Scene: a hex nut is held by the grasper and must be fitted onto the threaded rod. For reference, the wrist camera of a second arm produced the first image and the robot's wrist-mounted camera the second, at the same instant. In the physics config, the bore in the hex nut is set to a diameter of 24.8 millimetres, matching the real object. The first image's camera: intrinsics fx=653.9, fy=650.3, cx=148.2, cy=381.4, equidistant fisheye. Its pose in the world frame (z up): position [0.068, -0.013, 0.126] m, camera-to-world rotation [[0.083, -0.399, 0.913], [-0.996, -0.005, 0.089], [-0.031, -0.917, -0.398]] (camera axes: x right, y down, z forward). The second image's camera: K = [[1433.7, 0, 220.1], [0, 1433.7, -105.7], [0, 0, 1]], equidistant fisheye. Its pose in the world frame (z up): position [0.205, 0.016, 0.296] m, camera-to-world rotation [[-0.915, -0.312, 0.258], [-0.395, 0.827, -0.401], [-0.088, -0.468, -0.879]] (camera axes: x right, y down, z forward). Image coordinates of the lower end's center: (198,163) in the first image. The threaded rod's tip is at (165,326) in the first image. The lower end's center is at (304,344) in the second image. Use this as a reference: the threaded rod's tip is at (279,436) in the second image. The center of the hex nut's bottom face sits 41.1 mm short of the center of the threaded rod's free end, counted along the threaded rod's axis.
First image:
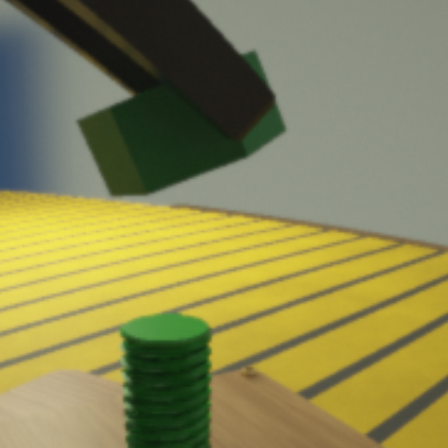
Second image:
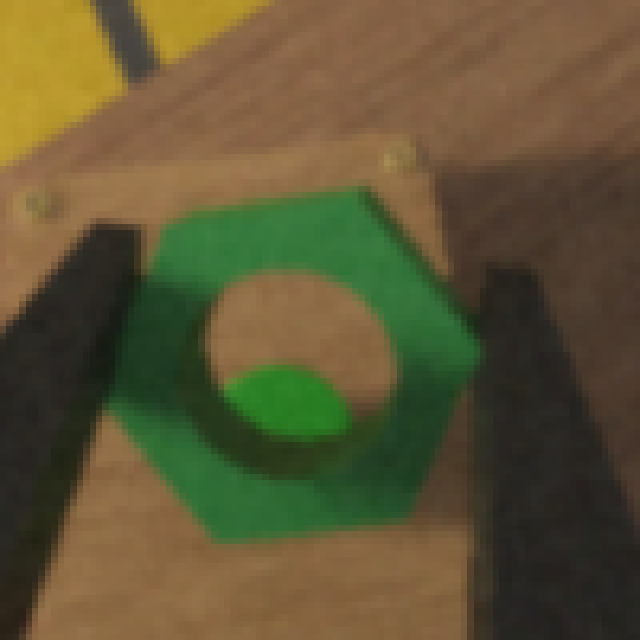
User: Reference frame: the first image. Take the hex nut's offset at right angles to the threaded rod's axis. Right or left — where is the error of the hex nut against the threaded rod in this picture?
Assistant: Right
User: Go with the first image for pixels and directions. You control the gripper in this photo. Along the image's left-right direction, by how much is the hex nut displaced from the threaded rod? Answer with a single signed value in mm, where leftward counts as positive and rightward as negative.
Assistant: -8.6 mm
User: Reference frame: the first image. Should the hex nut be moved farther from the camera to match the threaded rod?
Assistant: Yes
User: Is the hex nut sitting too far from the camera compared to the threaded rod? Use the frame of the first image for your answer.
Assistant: No
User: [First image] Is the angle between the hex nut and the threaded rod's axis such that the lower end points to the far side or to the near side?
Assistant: Far side
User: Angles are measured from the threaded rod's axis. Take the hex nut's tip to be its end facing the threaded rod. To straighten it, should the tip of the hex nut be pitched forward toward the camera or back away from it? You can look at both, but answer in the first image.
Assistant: The tip should be pitched forward toward the camera.
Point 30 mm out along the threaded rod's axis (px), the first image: (162,208)
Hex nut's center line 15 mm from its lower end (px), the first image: (173,104)
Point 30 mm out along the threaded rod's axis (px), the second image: (268,411)
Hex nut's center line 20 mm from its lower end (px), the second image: (286,376)
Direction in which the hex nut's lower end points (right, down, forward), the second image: [0.16, 0.12, 0.98]
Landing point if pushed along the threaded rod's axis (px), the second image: (313,389)
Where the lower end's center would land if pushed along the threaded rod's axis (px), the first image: (199,328)
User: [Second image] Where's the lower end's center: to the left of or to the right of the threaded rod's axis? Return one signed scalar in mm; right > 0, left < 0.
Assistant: 5.3
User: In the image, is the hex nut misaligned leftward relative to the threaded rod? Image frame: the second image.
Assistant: No
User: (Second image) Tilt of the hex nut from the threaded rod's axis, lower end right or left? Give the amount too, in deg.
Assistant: Right, 4.5 degrees
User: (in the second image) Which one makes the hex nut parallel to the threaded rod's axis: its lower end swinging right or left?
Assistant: Left
